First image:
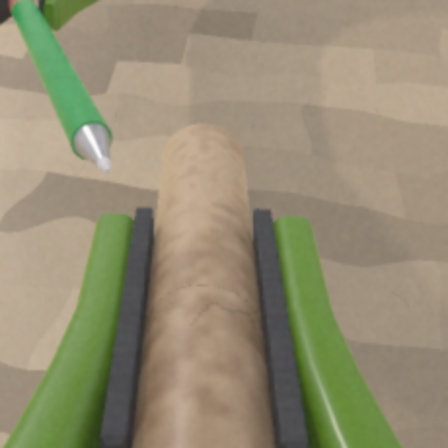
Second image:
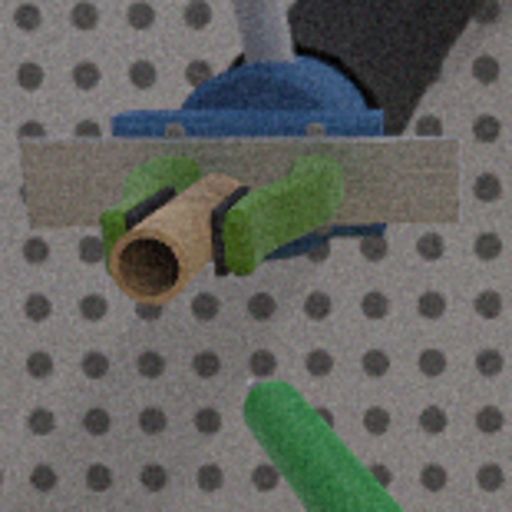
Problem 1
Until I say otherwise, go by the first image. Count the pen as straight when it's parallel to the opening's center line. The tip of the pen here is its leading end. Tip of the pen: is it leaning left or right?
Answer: Right.

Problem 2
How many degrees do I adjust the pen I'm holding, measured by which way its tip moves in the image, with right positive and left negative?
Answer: -20°

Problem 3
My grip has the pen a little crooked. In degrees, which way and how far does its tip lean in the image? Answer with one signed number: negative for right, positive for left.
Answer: -20°

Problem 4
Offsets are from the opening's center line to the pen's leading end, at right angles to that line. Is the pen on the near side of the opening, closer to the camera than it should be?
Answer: No

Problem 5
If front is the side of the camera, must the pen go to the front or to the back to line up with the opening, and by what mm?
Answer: To the front, 17 mm.

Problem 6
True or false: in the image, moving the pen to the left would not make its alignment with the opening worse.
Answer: False

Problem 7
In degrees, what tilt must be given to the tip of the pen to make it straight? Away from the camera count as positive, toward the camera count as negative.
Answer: +5°

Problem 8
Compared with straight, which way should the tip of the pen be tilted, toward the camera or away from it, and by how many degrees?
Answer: Away from the camera, 5°
